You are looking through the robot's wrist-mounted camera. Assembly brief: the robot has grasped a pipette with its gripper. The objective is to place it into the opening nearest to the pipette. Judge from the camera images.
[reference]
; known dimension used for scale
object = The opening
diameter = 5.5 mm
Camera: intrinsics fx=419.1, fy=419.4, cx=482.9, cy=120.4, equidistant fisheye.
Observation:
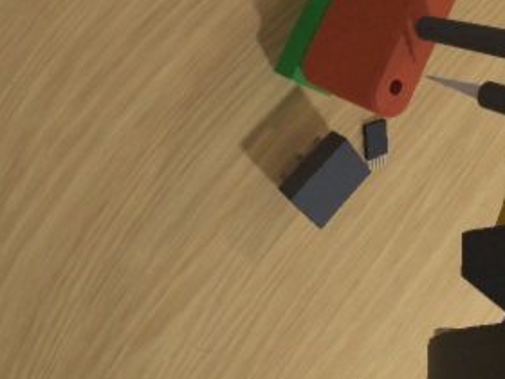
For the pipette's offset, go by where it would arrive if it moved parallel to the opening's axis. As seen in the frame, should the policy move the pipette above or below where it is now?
Below
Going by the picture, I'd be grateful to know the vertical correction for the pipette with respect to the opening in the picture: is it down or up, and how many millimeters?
Down, 6.7 mm
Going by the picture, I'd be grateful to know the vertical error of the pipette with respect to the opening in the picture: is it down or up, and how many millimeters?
Up, 6.7 mm
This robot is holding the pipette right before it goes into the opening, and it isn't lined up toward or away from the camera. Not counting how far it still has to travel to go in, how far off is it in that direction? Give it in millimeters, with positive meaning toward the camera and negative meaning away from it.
-7.9 mm
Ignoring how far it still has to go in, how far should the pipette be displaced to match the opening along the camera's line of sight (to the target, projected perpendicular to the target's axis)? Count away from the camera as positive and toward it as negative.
-7.9 mm
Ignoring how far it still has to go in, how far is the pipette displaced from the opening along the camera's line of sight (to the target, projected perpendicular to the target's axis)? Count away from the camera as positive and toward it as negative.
+7.9 mm
